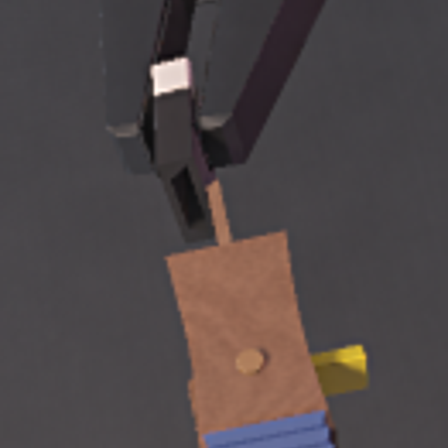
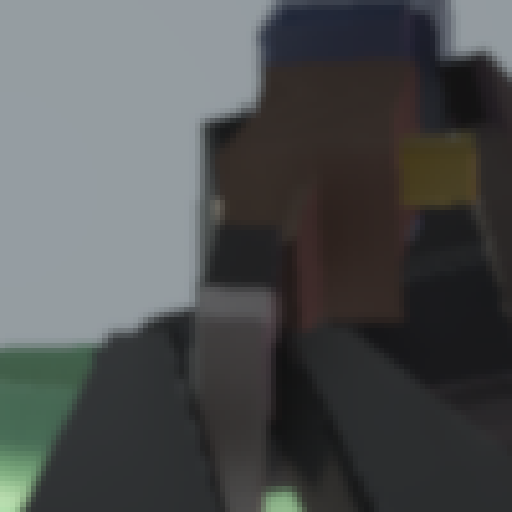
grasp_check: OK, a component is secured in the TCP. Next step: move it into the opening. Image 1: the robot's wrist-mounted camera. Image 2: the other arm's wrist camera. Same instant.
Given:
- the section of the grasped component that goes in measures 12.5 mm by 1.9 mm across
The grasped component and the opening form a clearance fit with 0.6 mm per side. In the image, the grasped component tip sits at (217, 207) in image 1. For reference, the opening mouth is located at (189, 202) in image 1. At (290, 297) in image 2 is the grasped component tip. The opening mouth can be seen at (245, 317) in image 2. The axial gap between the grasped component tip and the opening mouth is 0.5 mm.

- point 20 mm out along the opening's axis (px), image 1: (194, 300)
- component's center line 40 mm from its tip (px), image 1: (262, 421)
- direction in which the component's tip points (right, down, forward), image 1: [-0.11, -0.79, 0.60]
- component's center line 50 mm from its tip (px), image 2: (343, 131)
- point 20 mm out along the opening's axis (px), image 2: (256, 247)
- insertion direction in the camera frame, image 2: [-0.18, 0.28, -0.94]
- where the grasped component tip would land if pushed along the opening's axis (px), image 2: (290, 299)
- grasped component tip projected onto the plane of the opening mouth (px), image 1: (217, 205)

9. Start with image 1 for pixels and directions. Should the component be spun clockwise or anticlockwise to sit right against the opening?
anticlockwise

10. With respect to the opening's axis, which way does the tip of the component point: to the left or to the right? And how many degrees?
left, 6°

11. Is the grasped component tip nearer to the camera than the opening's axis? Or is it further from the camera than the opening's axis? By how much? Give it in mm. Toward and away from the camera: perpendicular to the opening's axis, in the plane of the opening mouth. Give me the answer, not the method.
further, 1 mm

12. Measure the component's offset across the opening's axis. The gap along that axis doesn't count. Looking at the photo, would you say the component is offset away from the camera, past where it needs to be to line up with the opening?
Yes

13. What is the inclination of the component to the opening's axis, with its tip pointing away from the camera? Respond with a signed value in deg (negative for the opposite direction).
-2

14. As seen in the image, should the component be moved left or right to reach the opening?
Left

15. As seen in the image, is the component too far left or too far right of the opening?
Too far right
